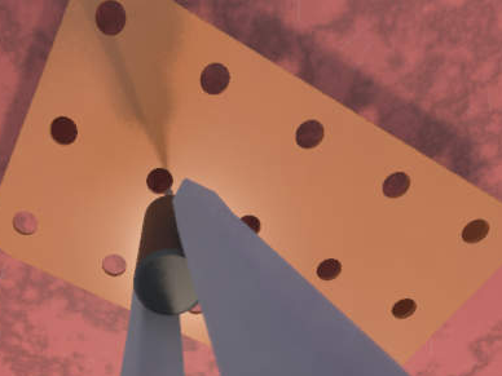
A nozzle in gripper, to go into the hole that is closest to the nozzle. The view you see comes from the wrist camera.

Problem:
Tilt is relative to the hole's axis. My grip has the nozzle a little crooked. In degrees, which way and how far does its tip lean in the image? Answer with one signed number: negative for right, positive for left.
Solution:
-2°
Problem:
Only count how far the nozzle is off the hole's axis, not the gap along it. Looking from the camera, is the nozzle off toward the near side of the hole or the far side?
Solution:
Far side
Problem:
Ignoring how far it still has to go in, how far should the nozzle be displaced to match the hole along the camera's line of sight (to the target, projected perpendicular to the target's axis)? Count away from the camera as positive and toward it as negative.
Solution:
-1 mm
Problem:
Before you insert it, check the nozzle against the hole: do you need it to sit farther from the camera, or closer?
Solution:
Closer
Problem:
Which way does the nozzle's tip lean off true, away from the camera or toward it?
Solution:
Away
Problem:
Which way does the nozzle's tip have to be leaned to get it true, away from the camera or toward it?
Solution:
Toward
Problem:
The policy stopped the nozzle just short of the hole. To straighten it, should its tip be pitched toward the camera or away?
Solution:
Its tip should be pitched toward the camera.
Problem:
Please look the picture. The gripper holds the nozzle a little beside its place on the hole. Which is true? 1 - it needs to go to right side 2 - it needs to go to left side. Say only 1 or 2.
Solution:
2
